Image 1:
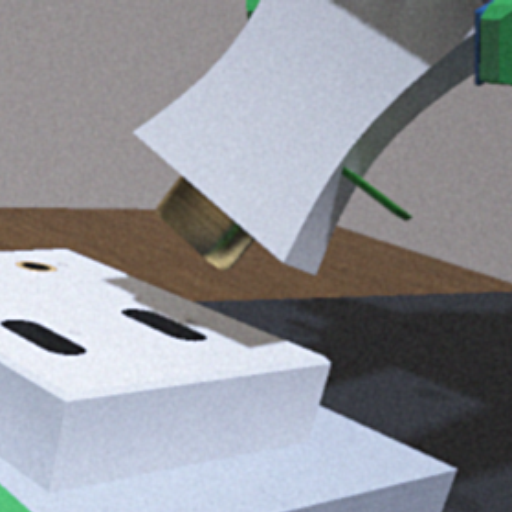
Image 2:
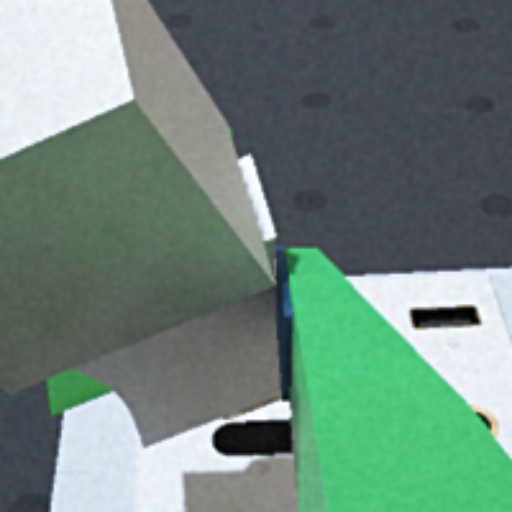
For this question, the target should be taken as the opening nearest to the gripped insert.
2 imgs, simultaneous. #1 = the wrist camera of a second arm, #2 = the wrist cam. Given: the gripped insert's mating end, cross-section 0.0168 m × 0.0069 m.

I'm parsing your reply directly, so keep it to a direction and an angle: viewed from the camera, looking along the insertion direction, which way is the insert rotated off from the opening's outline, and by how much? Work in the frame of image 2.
counterclockwise 8°
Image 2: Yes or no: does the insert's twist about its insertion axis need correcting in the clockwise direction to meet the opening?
Yes
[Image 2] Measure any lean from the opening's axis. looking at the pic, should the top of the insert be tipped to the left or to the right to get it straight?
right
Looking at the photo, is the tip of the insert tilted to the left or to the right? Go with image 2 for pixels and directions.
To the right.
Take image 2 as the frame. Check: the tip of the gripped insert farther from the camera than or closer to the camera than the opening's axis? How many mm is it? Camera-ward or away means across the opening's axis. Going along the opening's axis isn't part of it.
1.7 mm closer
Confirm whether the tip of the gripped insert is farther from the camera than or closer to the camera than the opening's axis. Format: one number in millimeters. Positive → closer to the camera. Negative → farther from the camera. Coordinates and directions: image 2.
1.7
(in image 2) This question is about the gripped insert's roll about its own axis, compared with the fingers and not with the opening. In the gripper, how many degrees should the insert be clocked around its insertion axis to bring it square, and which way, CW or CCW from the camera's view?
15° CW
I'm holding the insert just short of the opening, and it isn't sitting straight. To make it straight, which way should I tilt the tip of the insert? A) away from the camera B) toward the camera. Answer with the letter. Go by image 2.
B
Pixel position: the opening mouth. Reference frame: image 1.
(163, 324)
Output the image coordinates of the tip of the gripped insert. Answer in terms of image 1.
(190, 240)
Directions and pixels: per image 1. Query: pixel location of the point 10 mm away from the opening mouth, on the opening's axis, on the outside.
(175, 265)
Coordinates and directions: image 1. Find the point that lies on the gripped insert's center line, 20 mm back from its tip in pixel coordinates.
(276, 133)
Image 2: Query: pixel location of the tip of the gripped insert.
(258, 388)
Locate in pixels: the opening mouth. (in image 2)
(263, 437)
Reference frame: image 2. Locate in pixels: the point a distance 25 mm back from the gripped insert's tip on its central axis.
(196, 326)
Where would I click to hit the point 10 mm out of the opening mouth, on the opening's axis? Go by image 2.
(261, 397)
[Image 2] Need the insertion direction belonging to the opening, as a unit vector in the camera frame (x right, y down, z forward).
[0.01, 0.77, 0.64]
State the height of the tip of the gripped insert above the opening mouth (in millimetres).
14.3
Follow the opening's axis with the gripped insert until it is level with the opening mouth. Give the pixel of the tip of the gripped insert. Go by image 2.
(261, 445)
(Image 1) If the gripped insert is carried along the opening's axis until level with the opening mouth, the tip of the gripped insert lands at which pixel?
(172, 324)
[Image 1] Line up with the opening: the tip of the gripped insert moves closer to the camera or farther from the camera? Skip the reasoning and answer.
closer
